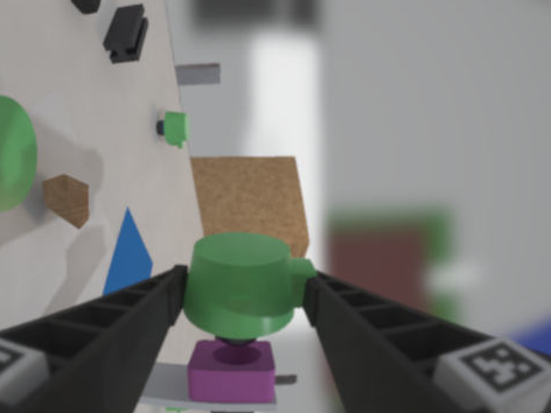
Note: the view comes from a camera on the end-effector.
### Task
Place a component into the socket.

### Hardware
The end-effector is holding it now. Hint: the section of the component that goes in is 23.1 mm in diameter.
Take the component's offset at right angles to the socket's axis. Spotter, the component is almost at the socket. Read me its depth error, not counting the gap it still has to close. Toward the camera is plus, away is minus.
+3.9 mm
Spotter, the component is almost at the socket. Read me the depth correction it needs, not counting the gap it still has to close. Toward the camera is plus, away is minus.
-3.9 mm
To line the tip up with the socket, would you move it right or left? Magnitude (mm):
0.2 mm left
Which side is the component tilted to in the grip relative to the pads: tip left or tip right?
left
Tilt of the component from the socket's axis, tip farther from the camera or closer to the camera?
farther
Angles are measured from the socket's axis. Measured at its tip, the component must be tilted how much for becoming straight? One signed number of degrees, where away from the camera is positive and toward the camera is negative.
-14°
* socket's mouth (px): (236, 354)
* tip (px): (237, 333)
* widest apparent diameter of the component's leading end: 42 px
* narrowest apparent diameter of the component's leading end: 24 px
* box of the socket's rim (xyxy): [211, 344, 261, 365]
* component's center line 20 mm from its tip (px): (239, 297)
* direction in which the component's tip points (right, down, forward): [-0.02, 0.99, 0.14]
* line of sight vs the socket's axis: 64°
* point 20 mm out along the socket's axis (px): (237, 316)
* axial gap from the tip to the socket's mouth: 12.7 mm
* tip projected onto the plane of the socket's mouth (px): (237, 357)
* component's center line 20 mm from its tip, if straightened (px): (237, 293)
